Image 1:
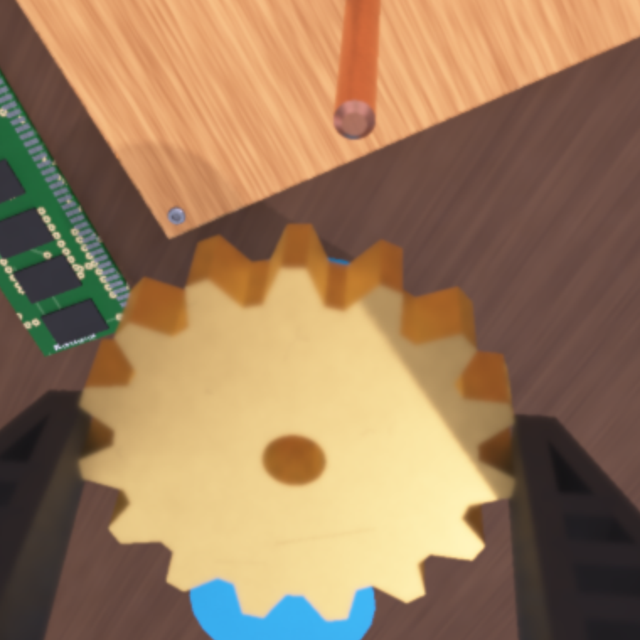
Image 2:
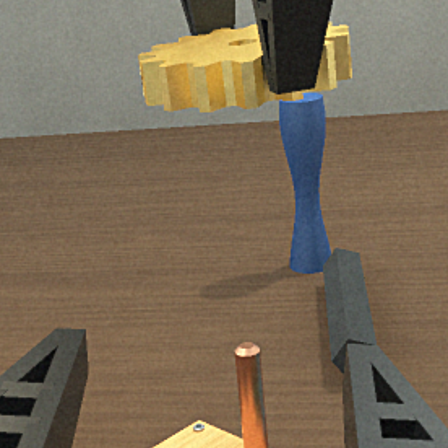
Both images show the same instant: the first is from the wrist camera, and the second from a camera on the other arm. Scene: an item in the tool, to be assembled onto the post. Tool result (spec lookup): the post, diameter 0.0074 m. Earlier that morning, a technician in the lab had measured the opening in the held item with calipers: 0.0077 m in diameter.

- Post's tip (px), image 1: (354, 124)
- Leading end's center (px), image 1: (299, 409)
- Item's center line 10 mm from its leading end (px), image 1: (294, 458)
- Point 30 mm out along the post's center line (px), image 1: (348, 208)
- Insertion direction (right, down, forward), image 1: [0.08, -0.56, 0.82]
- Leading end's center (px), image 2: (247, 84)
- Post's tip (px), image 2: (246, 345)
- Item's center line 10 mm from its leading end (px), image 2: (242, 44)
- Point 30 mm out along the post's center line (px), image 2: (237, 246)
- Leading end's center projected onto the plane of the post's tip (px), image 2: (269, 347)
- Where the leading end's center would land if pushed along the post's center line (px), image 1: (327, 150)
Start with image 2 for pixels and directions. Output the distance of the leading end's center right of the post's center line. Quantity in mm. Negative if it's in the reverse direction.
+6.2
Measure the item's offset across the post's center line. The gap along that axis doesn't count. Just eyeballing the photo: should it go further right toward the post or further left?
It should go further left.
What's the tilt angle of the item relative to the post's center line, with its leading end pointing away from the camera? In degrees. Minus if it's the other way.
+1
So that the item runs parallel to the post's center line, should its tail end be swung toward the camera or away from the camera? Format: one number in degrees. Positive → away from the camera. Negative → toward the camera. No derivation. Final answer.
+1
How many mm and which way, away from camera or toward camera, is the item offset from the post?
2.6 mm toward the camera.
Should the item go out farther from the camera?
Yes
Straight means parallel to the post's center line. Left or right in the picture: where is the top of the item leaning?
Left
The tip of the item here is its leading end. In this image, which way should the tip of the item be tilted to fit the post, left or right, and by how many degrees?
Left, 2 degrees
